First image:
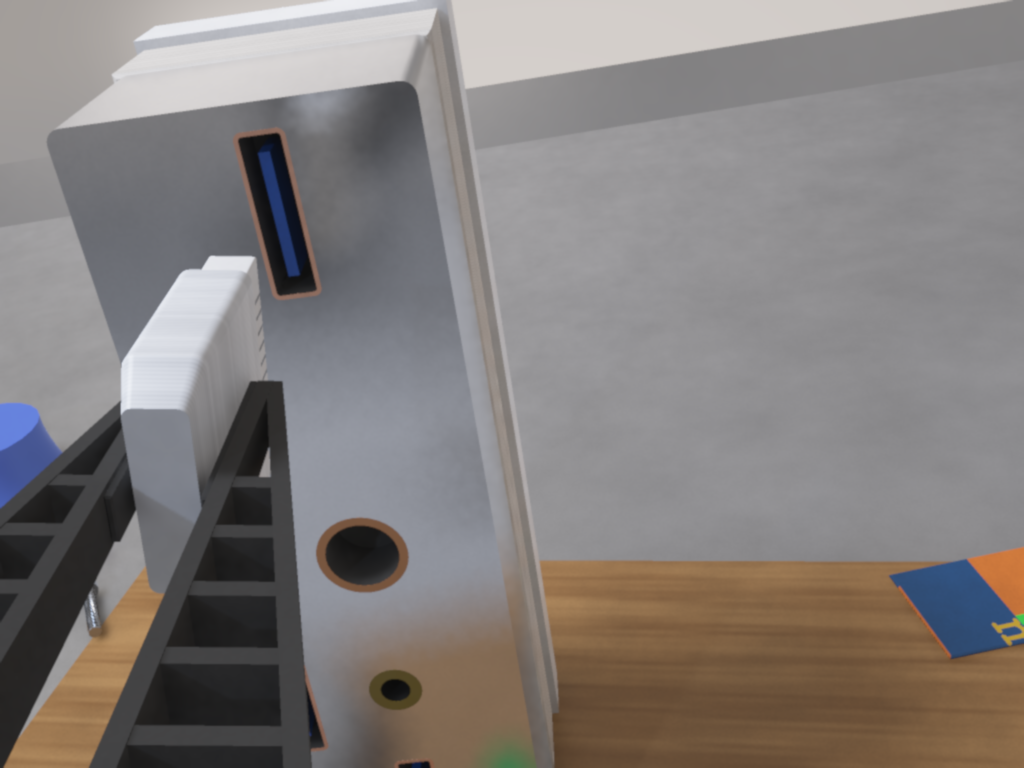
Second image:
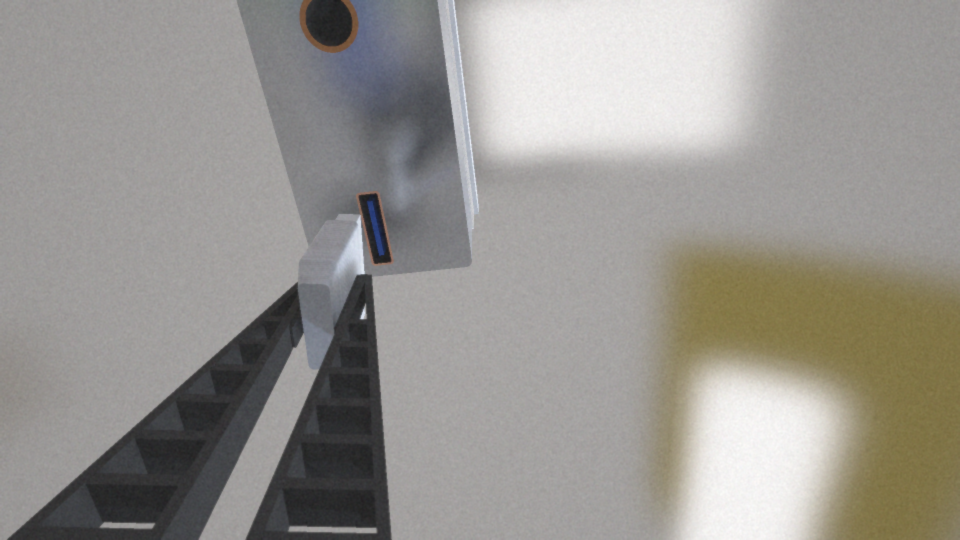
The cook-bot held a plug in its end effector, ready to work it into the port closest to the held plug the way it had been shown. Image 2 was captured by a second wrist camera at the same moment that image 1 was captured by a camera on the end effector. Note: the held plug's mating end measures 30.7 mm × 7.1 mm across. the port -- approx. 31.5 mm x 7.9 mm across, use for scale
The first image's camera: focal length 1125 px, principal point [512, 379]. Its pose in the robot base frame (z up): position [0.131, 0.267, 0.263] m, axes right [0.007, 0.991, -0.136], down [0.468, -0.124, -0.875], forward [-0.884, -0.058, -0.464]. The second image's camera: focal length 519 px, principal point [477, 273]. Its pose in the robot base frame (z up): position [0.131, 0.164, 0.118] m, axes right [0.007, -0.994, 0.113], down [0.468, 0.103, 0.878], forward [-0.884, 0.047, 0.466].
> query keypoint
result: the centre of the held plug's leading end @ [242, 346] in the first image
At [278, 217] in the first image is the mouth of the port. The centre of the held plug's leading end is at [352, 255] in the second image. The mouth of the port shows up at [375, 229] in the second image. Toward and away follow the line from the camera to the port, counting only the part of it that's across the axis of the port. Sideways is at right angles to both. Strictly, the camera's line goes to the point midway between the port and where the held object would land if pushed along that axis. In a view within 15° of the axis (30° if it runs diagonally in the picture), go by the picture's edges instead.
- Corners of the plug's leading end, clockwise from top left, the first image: [209, 255], [256, 256], [273, 430], [229, 429]
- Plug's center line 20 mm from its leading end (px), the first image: [213, 407]
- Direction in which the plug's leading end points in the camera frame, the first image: [-0.01, -0.47, 0.88]
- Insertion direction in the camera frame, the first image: [-0.01, -0.47, 0.88]
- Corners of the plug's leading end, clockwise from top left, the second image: [338, 213], [360, 214], [366, 294], [345, 294]
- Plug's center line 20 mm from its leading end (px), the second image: [339, 284]
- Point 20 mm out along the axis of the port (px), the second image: [366, 250]
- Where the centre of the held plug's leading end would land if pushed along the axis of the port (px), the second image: [372, 213]
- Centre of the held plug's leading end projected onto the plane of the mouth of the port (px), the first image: [285, 253]
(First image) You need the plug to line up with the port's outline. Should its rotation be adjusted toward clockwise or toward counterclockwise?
It should be adjusted toward counterclockwise.
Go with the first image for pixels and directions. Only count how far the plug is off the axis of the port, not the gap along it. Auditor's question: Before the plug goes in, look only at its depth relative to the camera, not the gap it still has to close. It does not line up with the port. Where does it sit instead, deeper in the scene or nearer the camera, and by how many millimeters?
Deeper in the scene, 6 mm
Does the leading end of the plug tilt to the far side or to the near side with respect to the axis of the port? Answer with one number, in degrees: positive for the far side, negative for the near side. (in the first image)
0
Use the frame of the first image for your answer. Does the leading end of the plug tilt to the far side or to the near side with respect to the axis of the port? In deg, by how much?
0°
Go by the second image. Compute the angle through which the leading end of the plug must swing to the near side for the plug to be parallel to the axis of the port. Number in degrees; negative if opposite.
0
